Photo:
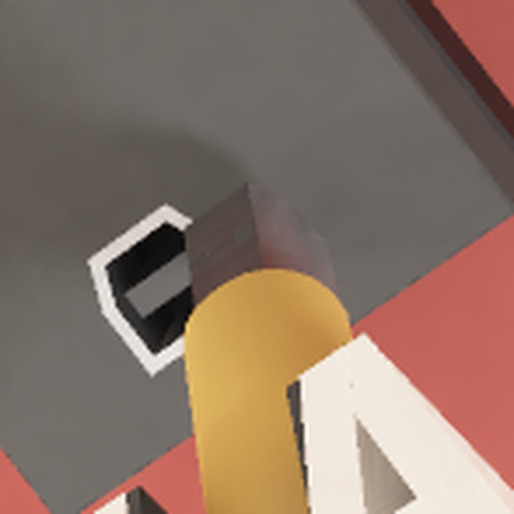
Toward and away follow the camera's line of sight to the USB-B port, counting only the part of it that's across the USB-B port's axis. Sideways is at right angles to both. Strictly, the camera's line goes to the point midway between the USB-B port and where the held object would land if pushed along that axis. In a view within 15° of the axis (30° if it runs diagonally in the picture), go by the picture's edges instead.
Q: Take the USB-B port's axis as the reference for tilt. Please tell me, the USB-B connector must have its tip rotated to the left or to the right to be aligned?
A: To the right.

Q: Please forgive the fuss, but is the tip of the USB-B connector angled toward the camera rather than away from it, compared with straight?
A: Yes

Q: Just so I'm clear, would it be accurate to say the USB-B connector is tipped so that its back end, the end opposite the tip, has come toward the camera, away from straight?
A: No

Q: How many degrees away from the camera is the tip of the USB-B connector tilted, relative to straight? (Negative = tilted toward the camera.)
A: -12°

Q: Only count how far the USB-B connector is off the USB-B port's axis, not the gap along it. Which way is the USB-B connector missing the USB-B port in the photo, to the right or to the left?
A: It's missing it to the right.

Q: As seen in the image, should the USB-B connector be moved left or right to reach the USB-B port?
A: Left

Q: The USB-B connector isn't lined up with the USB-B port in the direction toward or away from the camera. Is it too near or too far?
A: Too near

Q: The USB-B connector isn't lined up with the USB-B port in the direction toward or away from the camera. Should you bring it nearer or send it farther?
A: Farther
